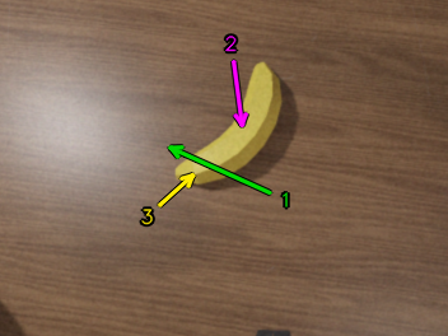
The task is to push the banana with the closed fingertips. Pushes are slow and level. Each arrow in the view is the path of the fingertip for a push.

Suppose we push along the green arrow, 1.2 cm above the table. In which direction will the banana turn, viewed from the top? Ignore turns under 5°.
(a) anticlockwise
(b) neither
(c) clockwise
c
